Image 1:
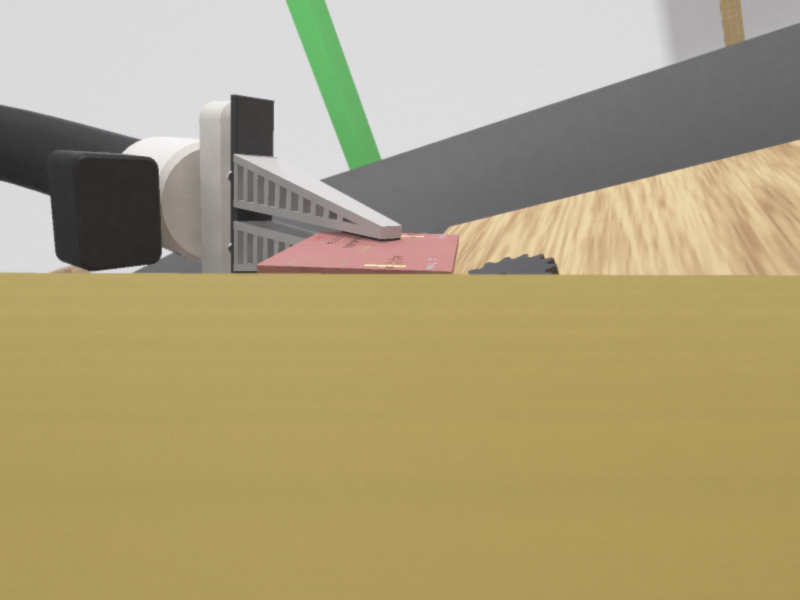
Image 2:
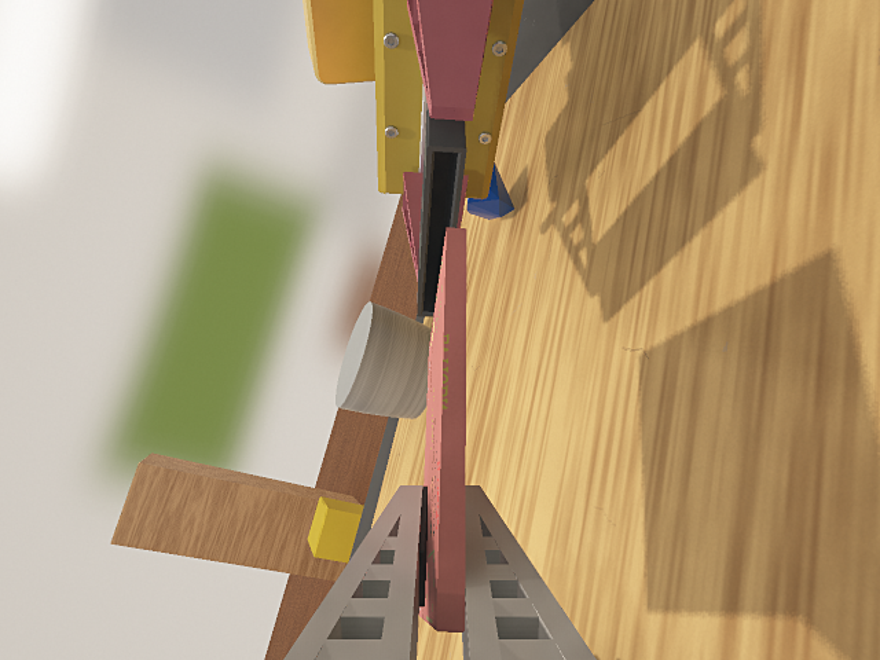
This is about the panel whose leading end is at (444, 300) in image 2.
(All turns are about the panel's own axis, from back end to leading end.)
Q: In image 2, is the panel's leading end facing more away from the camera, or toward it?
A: Away
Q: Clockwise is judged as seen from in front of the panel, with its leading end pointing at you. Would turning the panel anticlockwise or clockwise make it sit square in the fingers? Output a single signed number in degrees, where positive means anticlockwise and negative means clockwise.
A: -4.4
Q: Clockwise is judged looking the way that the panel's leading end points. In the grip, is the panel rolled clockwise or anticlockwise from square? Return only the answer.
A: Clockwise
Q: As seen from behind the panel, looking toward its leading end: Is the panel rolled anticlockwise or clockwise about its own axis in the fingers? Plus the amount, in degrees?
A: 4.4° clockwise
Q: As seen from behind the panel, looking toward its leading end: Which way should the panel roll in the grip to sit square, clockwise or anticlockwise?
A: Anticlockwise
